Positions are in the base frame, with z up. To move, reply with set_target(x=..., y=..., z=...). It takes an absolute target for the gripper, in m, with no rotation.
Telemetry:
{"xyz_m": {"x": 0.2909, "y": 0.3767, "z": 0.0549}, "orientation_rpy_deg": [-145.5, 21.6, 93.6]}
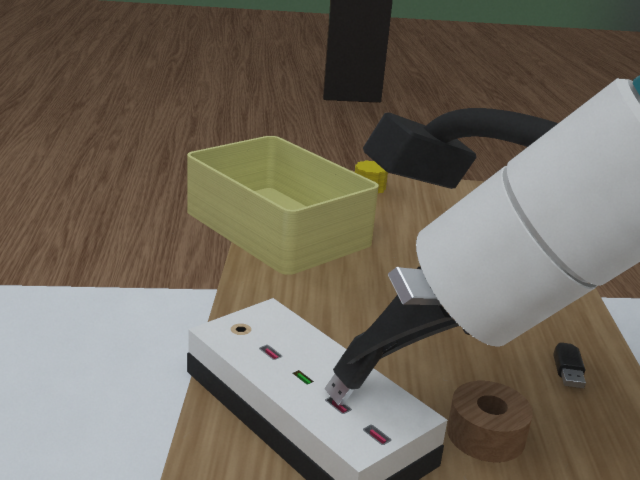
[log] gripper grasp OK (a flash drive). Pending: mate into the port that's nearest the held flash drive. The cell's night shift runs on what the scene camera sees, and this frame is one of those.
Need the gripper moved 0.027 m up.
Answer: set_target(x=0.2909, y=0.3767, z=0.0819)
